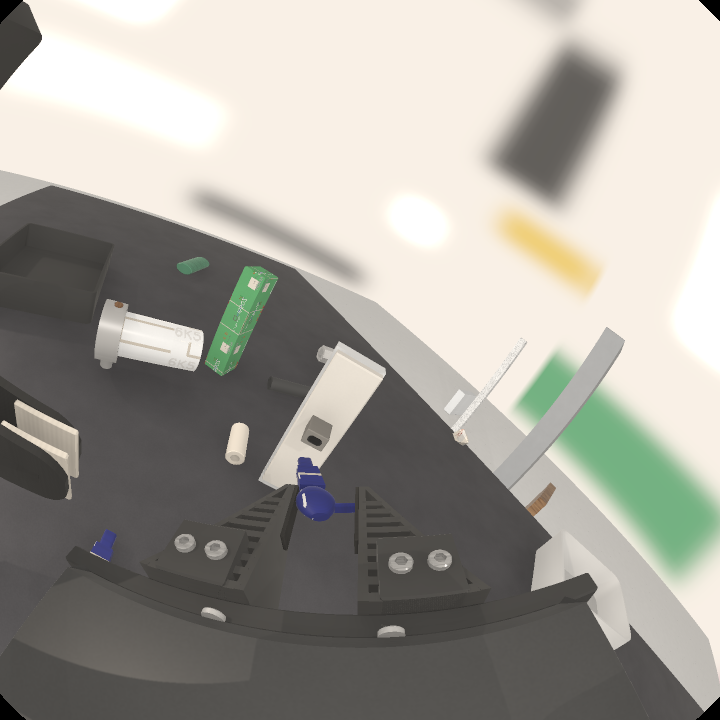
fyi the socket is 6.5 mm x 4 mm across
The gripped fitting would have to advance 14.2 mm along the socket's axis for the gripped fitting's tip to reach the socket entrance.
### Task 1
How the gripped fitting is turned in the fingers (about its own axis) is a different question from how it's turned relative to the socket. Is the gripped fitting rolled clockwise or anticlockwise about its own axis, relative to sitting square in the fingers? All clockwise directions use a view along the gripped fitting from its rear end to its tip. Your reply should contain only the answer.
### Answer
clockwise

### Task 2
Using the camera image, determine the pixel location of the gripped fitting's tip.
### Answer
(304, 460)

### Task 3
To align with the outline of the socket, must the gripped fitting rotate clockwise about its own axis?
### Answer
yes

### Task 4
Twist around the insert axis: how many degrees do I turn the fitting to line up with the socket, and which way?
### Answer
20°, clockwise

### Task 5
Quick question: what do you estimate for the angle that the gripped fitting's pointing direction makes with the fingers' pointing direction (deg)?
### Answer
17

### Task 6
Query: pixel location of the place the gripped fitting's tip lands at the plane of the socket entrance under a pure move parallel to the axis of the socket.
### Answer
(310, 441)

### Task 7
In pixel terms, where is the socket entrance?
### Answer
(314, 440)

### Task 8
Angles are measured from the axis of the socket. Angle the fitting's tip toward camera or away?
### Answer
toward

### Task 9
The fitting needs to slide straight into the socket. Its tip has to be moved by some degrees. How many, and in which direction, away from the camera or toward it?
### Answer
15 degrees, toward the camera.

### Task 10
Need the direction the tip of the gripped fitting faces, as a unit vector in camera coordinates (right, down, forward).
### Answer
[-0.29, -0.17, 0.94]

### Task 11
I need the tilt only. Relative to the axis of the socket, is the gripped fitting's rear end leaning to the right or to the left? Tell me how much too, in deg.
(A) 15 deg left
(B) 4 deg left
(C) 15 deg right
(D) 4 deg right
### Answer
C

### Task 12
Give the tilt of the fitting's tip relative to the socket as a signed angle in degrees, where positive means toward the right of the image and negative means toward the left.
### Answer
-15°

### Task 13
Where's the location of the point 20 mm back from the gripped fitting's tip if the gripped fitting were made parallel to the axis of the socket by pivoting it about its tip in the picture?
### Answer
(294, 493)

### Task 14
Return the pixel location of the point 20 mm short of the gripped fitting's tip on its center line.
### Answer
(311, 486)
